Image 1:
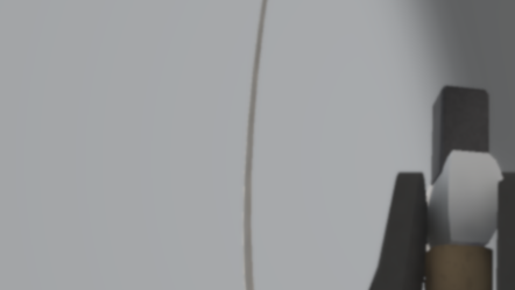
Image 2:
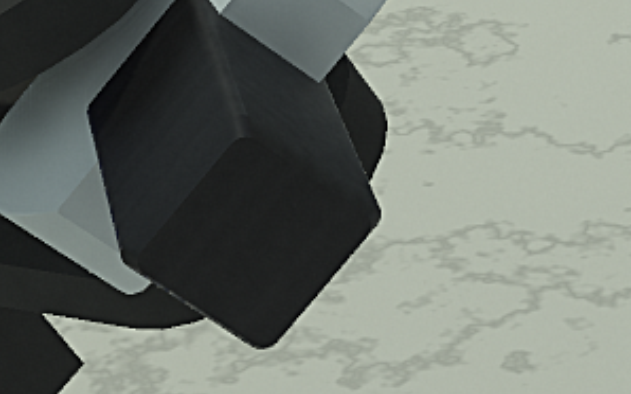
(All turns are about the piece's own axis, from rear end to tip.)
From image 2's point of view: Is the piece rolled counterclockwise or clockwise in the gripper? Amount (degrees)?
16.9° counterclockwise
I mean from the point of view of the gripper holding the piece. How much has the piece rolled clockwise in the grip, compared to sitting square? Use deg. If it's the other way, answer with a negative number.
16.9
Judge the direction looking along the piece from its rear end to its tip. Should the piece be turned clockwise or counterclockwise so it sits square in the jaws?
counterclockwise
